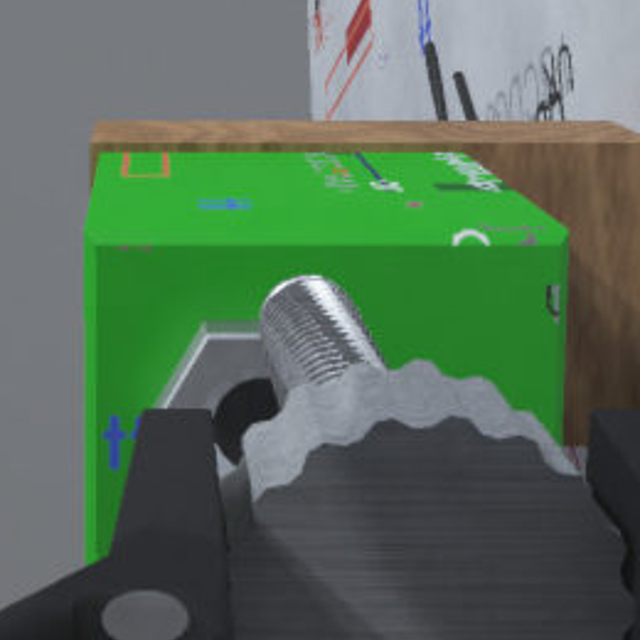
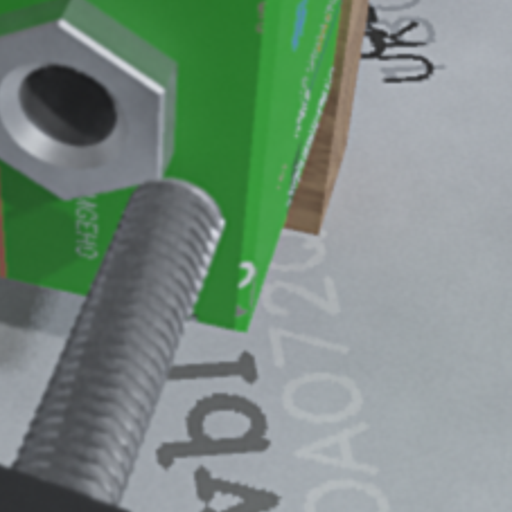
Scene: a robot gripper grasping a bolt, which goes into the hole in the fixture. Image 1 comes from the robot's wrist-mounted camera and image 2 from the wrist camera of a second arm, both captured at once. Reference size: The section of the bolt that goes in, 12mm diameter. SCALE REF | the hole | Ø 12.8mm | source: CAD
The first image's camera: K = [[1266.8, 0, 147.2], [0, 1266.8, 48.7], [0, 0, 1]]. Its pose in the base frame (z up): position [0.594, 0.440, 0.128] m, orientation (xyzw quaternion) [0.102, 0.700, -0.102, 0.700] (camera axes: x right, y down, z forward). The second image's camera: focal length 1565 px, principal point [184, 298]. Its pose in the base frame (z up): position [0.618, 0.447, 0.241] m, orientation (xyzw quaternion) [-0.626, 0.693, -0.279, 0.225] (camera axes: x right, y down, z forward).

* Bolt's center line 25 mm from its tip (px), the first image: [338, 400]
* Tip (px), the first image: [307, 321]
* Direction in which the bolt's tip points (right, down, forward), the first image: [0.00, -0.10, 1.00]
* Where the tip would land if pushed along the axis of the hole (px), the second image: [192, 171]
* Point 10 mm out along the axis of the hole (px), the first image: [271, 465]
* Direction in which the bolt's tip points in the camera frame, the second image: [0.27, -0.71, 0.65]
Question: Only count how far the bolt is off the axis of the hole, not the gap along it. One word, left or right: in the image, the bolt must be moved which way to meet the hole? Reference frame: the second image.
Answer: left
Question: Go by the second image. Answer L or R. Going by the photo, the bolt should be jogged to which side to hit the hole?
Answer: L
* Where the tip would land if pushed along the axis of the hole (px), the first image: [299, 303]
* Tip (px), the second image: [176, 212]
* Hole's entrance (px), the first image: [264, 432]
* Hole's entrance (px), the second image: [62, 117]
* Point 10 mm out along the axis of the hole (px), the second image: [35, 170]
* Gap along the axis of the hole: 7.5 mm
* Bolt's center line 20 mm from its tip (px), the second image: [127, 333]
